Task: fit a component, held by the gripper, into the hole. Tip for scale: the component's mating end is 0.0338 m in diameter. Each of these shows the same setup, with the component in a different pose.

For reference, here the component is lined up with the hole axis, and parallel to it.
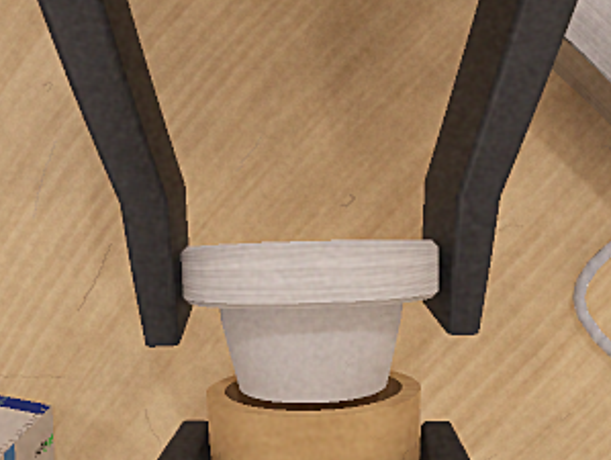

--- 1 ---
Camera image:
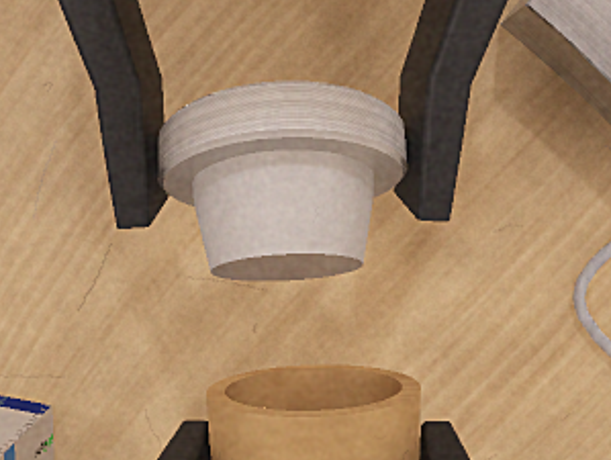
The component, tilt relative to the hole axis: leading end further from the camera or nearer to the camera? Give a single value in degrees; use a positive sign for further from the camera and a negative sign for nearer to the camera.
-12.2

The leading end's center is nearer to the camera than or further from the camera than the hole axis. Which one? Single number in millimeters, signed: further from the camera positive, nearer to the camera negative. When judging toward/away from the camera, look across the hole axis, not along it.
-0.4

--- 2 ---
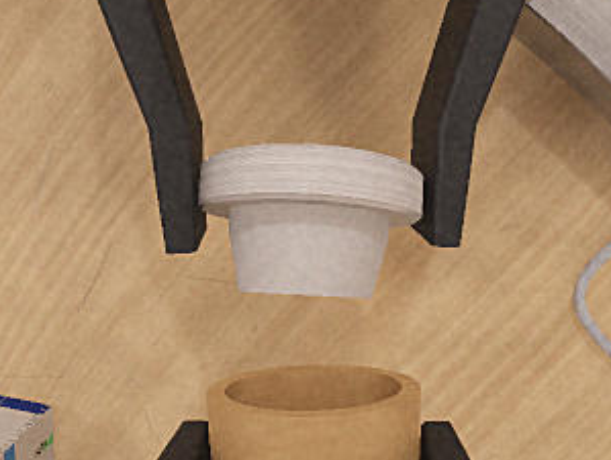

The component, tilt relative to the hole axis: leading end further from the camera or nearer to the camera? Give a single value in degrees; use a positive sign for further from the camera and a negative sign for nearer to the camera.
-4.3

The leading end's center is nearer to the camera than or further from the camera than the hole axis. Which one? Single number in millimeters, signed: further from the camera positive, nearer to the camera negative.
15.0

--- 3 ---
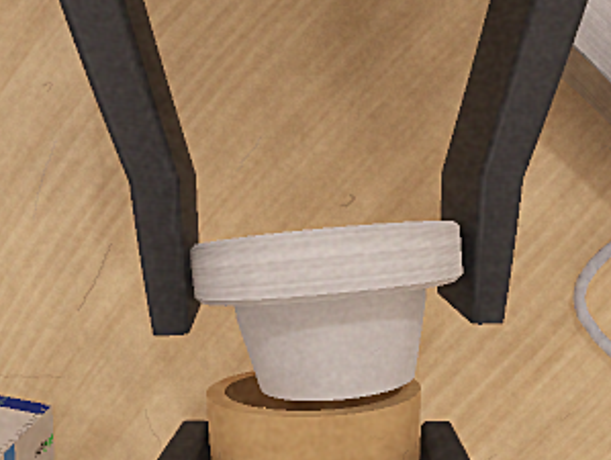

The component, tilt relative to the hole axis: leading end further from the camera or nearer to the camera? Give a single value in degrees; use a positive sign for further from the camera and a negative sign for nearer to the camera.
0.5

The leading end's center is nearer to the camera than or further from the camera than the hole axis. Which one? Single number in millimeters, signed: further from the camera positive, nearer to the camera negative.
-5.1

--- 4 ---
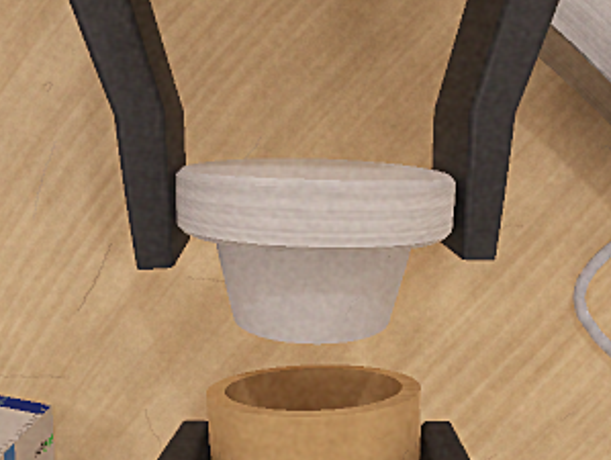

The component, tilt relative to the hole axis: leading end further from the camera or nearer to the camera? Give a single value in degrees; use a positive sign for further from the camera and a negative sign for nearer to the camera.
12.1

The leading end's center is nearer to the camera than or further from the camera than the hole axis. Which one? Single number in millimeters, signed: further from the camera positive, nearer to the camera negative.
-3.3

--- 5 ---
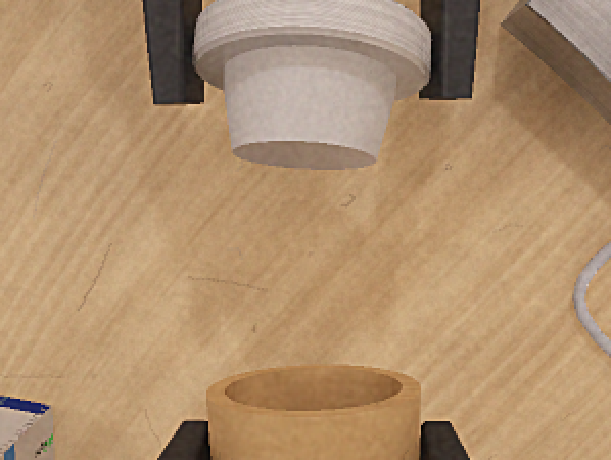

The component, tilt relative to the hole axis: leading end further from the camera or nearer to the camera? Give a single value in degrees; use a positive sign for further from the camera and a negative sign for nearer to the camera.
-2.4

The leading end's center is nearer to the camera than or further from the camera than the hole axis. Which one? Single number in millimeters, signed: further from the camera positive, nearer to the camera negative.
6.3

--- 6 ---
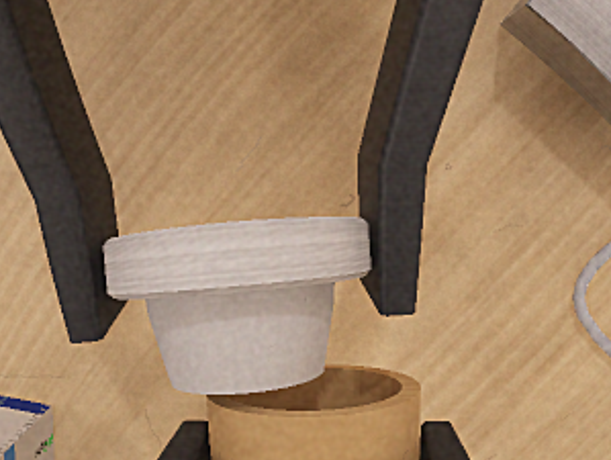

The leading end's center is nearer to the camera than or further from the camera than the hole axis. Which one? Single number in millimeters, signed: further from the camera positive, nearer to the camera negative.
-3.5

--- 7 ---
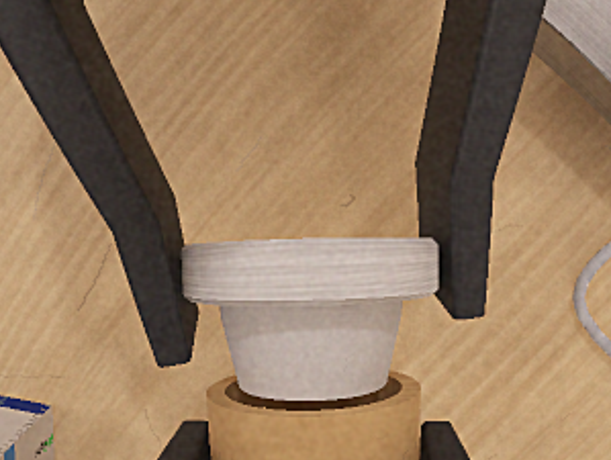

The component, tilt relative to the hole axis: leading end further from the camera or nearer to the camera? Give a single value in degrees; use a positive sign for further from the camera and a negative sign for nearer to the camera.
0.0

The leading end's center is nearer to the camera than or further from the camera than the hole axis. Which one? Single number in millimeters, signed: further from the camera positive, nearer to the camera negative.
0.0
